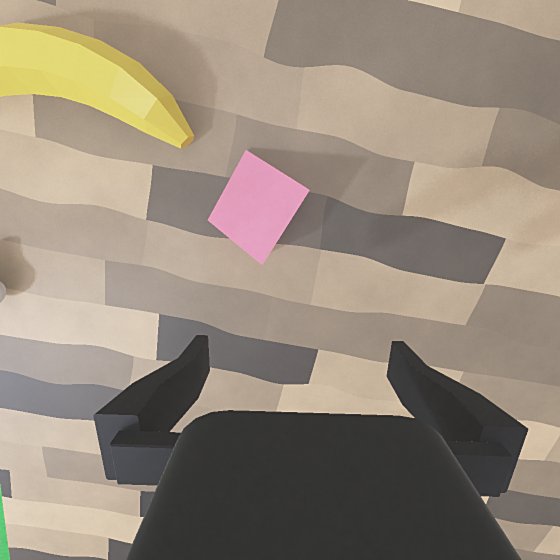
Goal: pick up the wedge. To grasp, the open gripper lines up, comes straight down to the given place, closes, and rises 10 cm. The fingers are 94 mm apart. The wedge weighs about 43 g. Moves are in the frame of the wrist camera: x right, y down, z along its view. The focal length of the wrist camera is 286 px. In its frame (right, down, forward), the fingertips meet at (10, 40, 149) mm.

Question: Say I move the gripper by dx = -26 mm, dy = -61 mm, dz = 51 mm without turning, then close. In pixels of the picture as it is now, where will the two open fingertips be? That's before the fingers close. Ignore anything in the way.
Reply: (190, 248) and (324, 251)

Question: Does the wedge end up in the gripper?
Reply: No.

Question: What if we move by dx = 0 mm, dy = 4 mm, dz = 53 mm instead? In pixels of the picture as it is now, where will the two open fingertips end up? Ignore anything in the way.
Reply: (227, 340) and (360, 344)

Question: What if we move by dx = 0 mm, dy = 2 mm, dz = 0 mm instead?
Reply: (209, 358) and (389, 363)
